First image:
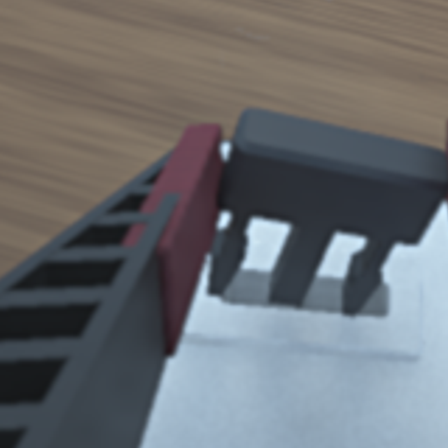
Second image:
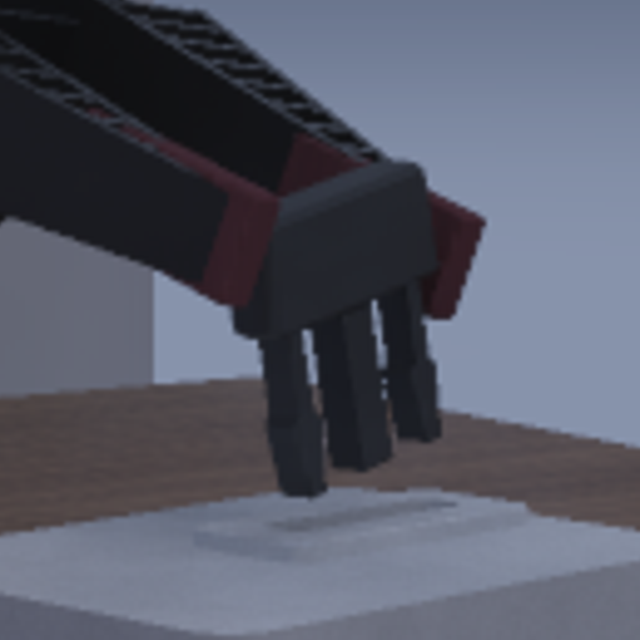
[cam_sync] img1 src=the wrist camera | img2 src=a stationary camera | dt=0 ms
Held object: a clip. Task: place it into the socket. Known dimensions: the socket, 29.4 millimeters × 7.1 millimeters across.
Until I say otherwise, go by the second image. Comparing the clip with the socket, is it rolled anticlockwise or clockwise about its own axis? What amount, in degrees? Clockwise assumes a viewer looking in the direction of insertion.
4° anticlockwise

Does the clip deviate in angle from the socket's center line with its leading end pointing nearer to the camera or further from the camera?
Further

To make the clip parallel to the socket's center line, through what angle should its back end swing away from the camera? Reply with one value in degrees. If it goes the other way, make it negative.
8

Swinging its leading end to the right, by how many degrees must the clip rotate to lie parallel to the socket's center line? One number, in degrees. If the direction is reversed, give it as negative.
-8

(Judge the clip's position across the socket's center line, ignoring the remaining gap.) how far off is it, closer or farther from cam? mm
farther, 5.3 mm

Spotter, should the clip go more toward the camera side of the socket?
Yes
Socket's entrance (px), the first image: (307, 292)
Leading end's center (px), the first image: (284, 291)
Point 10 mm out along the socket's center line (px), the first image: (312, 255)
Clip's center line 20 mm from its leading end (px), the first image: (320, 213)
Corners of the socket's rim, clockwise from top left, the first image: (226, 266), (390, 281), (390, 318), (217, 303)
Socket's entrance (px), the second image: (363, 514)
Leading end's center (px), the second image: (362, 465)
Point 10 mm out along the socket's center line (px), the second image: (363, 432)
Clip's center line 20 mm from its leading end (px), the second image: (339, 309)
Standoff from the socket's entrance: 5.2 mm
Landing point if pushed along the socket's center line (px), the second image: (362, 507)
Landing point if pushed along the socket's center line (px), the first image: (282, 310)
